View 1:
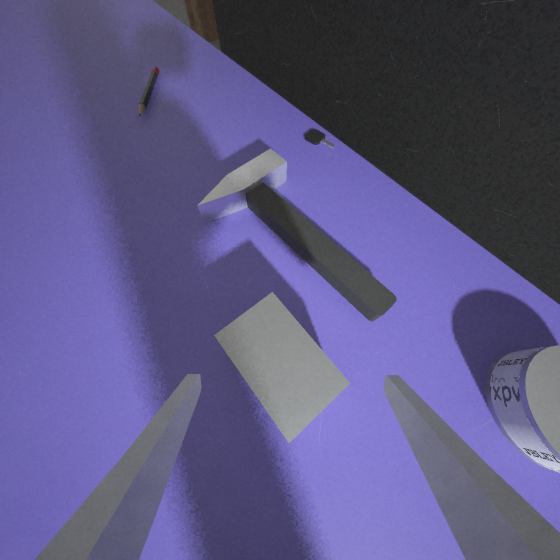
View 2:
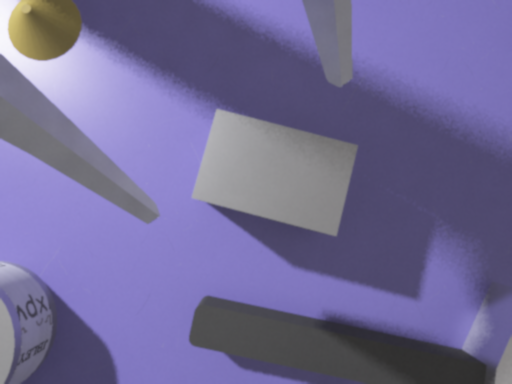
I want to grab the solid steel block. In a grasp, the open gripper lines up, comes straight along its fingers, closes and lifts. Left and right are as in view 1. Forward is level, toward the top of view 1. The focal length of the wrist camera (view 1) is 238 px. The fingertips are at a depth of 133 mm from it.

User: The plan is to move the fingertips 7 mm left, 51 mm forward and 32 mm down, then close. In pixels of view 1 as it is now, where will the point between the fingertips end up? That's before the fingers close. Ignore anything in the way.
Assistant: (280, 310)

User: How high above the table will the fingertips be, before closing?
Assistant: 38 mm

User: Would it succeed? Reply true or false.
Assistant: false
